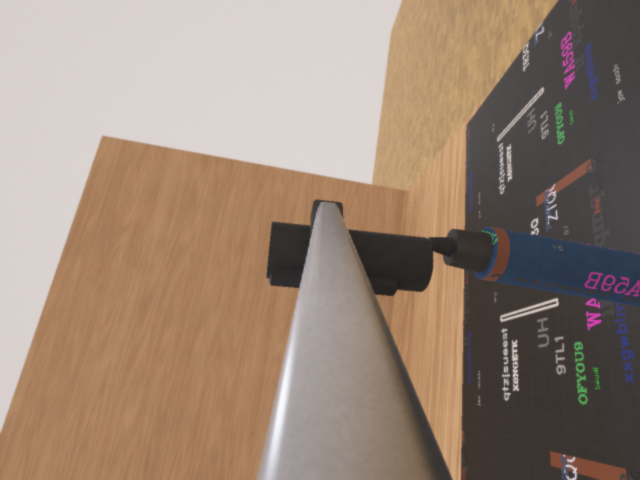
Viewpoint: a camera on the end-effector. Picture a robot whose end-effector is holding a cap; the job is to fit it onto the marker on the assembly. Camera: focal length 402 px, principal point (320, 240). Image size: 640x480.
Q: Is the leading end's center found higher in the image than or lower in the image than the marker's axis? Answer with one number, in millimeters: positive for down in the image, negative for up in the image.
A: 6.9
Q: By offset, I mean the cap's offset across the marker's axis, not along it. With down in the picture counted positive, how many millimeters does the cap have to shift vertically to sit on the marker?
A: -6.9 mm
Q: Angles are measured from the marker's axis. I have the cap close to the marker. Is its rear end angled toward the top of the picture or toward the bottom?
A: Bottom
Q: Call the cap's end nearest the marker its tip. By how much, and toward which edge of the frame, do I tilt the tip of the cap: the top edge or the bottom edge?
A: 4.1° toward the bottom edge
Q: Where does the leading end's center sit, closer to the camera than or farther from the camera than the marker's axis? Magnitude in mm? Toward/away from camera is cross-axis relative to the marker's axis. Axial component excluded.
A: 6.1 mm closer
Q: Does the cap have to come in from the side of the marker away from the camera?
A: No
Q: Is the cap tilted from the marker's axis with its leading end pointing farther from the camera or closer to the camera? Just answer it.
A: Farther
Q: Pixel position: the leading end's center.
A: (423, 264)
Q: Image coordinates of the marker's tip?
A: (428, 243)
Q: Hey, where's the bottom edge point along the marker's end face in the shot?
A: (427, 249)
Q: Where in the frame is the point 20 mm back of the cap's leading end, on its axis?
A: (359, 258)
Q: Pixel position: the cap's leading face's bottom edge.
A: (420, 291)
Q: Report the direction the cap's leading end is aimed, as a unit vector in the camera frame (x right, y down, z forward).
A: [0.99, 0.10, 0.11]
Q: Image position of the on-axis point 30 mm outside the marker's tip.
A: (337, 227)
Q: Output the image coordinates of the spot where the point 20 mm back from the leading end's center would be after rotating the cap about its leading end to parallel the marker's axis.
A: (359, 253)
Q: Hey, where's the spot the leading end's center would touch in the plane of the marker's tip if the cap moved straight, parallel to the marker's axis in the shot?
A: (431, 266)
